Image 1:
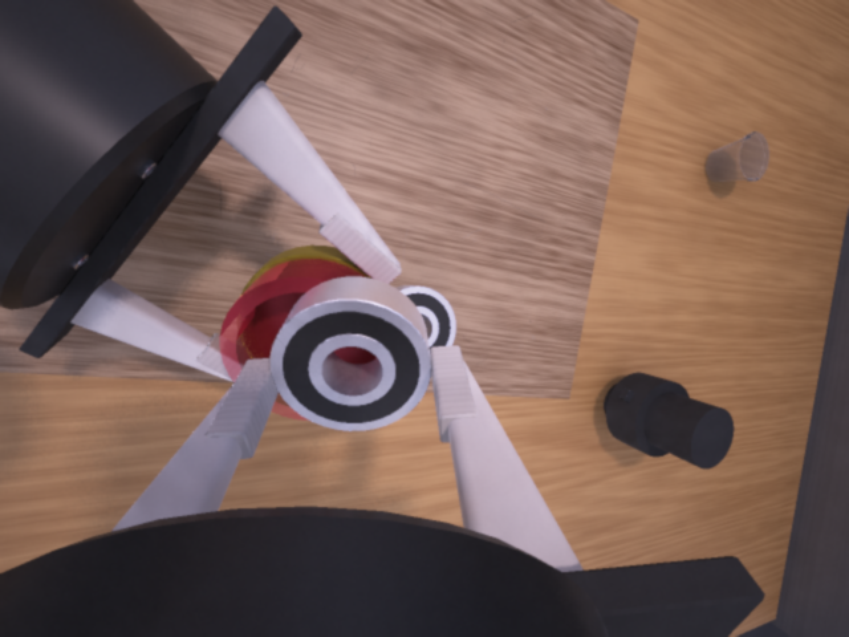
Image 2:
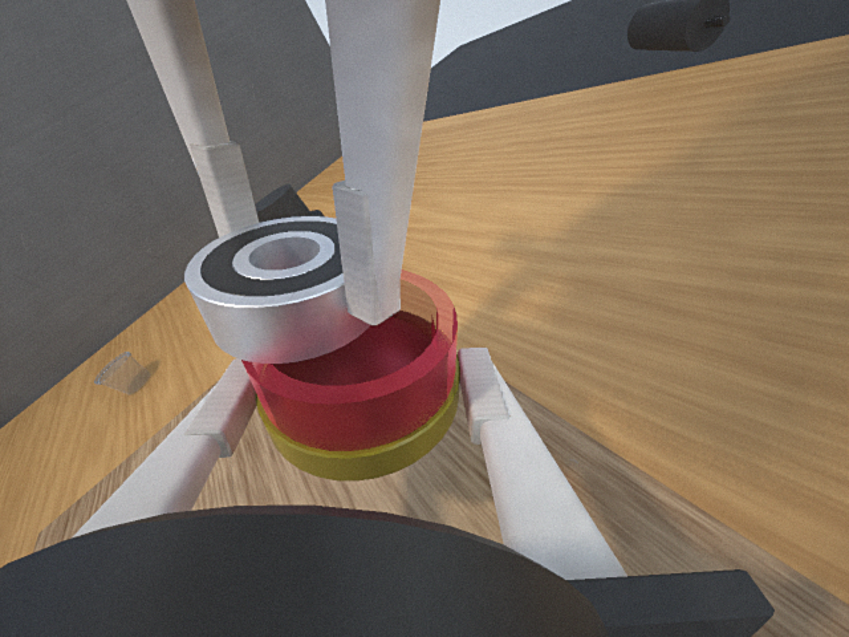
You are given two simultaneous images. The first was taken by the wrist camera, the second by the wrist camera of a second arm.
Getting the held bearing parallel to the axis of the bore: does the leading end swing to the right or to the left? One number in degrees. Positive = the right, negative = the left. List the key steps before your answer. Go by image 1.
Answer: Leading end at [357, 342]
10 mm back along its center line: [354, 359]
If it were straight, that would be at [354, 359]
The difference has a component of 0.0 px to the left
At about 3.3 px/mm, that's 0.0 / 3.3 = 0.0 mm
Its tail end leans asin(0.0 / 10) = 0° that way
Final answer: 0
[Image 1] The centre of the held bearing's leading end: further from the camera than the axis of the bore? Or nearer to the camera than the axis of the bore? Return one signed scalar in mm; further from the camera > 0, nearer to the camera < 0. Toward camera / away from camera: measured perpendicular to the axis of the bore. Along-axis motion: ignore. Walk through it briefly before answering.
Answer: Image 1: leading end at [357, 342], bore at [309, 356]
Image 2: leading end at [300, 305], bore at [352, 319]
Let g be the gap along the axis, d the offset away from image 1's camera, and s the offset to the right in image 1
s ≈ 13.8 mm
In image 1 it looks -9.2 mm out along the axis: 0.58 g + 0.81 d - 0.08 s = -9.2
In image 2 it looks -13.5 mm across the axis (right is positive): 0.96 d - 0.28 s = -13.5
Solving: g = 0.1 mm, d = -10.0 mm
Final answer: -10.0
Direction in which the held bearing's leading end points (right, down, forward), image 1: [-0.07, -0.46, 0.89]
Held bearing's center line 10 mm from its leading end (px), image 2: [291, 274]
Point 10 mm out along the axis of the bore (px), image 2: [346, 288]
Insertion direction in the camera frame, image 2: [0.02, 0.78, 0.62]
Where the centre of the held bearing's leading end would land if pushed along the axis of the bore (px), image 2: [300, 305]
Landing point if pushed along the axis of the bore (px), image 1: [357, 342]
